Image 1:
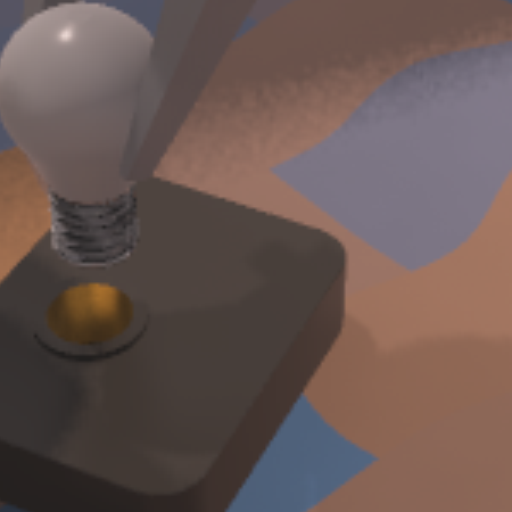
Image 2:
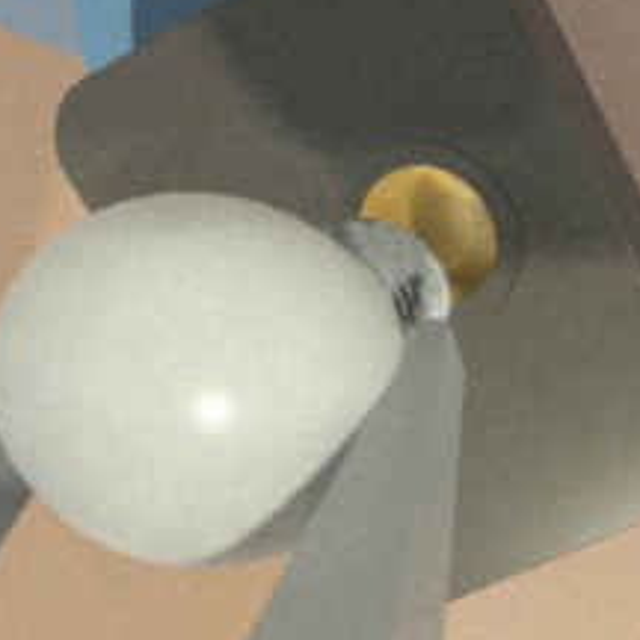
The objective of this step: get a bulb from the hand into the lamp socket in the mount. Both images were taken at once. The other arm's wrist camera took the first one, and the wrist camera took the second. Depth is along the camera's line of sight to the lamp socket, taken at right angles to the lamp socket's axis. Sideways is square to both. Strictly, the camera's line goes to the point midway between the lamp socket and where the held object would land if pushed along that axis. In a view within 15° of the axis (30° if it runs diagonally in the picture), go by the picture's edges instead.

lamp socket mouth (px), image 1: (90, 313)
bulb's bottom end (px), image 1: (96, 243)
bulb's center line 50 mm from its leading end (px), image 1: (79, 26)
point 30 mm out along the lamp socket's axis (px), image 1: (77, 201)
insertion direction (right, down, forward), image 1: [-0.05, 0.74, 0.67]
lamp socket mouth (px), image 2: (427, 237)
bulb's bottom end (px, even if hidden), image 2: (381, 289)
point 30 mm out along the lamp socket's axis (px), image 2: (320, 279)
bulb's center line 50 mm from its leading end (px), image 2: (121, 438)
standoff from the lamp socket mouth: 17.0 mm
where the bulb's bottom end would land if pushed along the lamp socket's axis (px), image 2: (434, 265)
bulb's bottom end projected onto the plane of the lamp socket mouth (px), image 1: (102, 304)
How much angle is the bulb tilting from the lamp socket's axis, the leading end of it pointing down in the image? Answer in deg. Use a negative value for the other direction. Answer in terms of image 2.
-2
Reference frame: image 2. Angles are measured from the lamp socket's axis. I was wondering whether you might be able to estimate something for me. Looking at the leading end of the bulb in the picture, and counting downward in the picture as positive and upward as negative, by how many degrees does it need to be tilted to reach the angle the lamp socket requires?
+2°
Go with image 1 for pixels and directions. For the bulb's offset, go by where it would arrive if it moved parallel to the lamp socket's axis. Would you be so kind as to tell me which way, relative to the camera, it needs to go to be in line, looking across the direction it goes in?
Toward the camera
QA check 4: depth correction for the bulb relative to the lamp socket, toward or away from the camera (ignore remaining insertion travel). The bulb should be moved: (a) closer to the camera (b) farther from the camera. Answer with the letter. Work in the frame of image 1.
a
